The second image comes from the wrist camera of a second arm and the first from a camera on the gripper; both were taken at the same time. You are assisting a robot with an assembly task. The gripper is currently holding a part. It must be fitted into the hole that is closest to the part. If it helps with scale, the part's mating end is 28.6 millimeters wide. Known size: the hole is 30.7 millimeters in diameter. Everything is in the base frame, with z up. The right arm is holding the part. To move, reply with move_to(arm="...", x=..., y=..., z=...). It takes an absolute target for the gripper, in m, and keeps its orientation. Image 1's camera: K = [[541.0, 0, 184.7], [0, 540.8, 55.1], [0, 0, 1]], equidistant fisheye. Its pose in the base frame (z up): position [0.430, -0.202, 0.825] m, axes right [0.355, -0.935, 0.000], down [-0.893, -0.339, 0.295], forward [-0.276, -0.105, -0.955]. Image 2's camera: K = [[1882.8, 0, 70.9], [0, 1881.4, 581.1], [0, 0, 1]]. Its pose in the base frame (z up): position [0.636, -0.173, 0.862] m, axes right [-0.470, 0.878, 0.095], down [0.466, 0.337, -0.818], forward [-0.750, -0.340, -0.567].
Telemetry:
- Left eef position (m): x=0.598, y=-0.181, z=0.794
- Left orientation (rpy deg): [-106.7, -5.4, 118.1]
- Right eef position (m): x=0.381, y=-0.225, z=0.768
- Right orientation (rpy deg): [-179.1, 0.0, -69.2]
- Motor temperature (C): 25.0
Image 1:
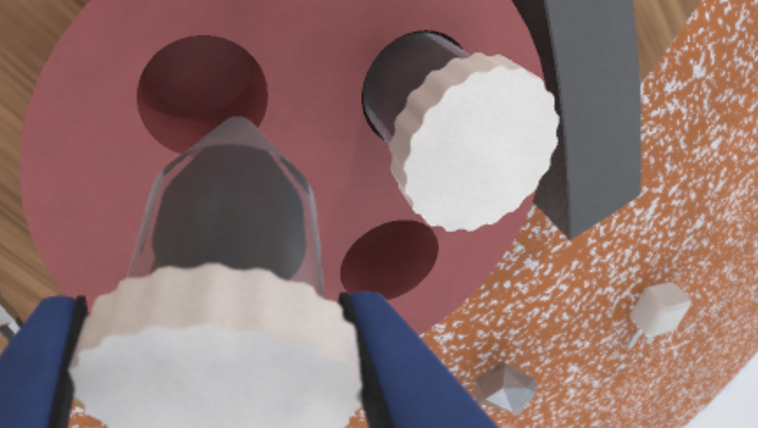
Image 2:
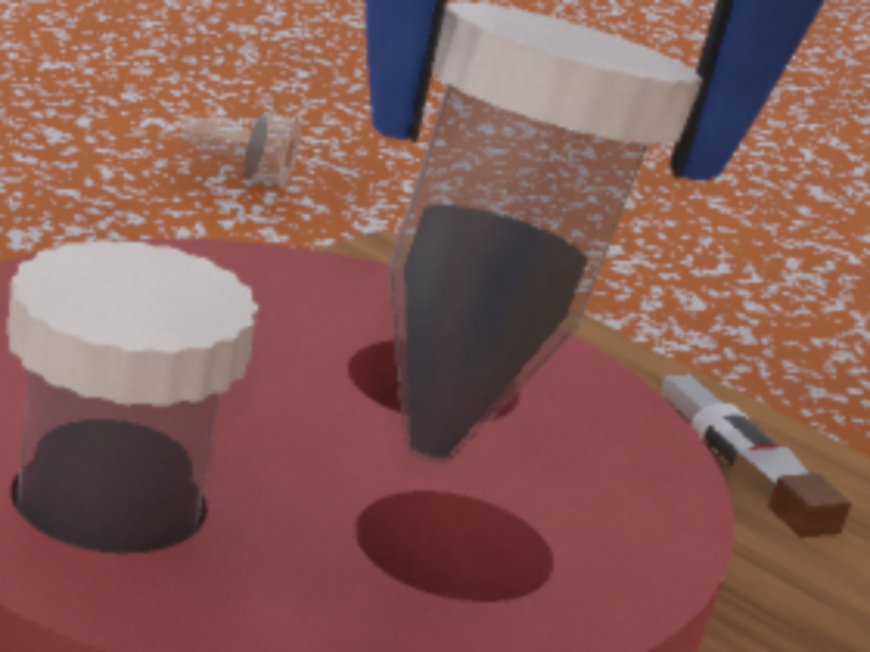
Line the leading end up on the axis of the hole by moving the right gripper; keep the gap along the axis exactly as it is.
move_to(arm="right", x=0.380, y=-0.218, z=0.768)
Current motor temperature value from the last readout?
25.0 C
